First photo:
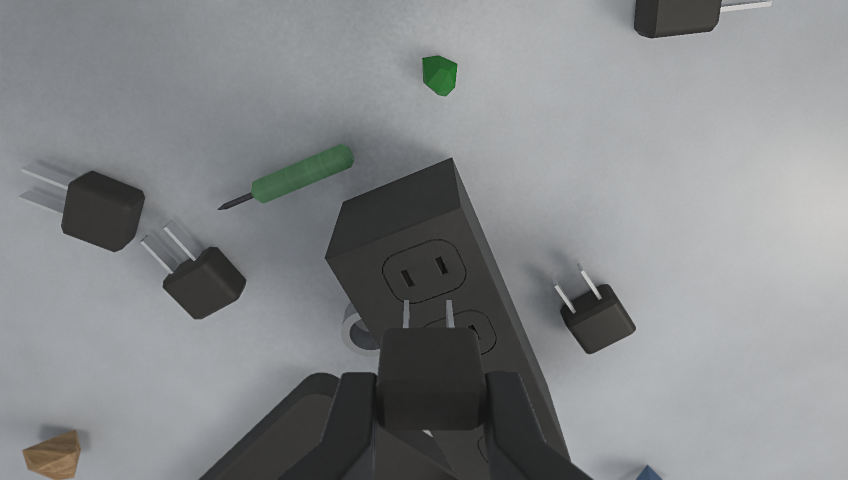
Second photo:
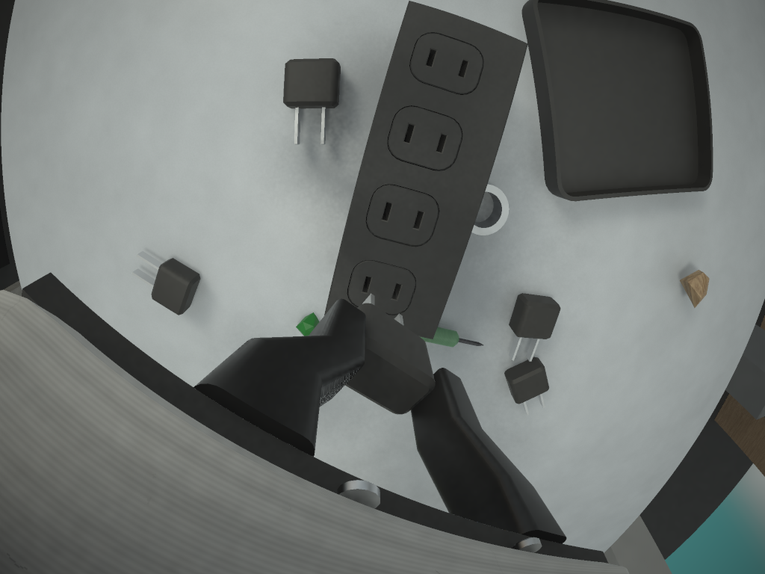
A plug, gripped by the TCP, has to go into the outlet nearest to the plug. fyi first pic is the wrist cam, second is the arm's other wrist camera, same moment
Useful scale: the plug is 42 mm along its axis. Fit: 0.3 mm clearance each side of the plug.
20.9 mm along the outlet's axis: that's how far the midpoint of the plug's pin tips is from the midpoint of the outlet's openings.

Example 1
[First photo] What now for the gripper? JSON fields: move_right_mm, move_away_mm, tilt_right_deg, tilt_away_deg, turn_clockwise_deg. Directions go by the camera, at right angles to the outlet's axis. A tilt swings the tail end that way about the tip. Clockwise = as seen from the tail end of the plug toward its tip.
{"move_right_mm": -0.8, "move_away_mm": 0.3, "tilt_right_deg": 0, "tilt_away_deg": 1, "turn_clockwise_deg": -24}
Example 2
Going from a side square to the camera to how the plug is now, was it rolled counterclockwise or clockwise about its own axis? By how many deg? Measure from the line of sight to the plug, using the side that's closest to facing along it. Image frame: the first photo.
Clockwise, 2.3°
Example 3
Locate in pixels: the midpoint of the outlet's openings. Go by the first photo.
(424, 272)
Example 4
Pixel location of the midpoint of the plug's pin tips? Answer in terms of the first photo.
(427, 307)
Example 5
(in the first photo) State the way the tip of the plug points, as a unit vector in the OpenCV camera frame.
[-0.01, -0.45, 0.89]
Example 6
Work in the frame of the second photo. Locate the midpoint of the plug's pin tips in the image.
(381, 310)
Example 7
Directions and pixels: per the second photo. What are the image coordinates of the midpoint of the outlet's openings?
(381, 288)
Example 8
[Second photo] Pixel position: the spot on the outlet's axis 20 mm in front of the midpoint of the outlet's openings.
(383, 310)
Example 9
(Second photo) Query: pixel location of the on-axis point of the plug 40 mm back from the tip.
(384, 380)
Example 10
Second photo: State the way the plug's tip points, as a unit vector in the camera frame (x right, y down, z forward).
[-0.02, -0.39, 0.92]
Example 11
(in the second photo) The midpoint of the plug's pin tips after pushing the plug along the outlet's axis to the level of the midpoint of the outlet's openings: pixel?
(379, 288)
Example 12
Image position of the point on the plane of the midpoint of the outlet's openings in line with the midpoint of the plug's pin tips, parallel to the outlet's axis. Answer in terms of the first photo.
(426, 271)
